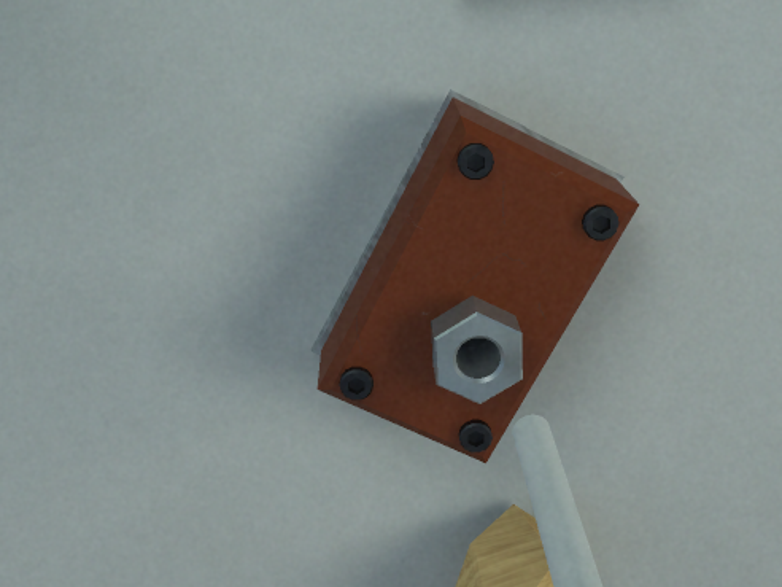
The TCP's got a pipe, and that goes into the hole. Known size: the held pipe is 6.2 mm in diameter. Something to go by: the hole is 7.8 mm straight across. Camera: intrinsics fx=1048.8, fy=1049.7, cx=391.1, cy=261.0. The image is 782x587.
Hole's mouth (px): (478, 359)
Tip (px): (531, 430)
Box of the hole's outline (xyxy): [456, 339, 500, 380]
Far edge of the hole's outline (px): (484, 379)
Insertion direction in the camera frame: [-0.02, -0.32, 0.95]
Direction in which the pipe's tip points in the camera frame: [-0.04, -0.40, 0.92]
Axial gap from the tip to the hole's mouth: 13.0 mm
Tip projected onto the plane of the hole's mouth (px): (520, 395)
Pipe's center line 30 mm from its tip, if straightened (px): (563, 534)

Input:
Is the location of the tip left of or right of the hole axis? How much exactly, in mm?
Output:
Right, 5.3 mm

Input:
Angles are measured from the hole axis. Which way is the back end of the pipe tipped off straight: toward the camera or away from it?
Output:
The back end is tipped away from the camera.

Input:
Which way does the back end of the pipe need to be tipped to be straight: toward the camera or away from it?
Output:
The back end needs to be tipped toward the camera.

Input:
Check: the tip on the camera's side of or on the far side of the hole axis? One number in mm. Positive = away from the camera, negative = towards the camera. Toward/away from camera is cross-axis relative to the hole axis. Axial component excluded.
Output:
8.8

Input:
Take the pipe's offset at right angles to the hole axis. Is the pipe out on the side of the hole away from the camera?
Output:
Yes
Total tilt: 4.5 degrees
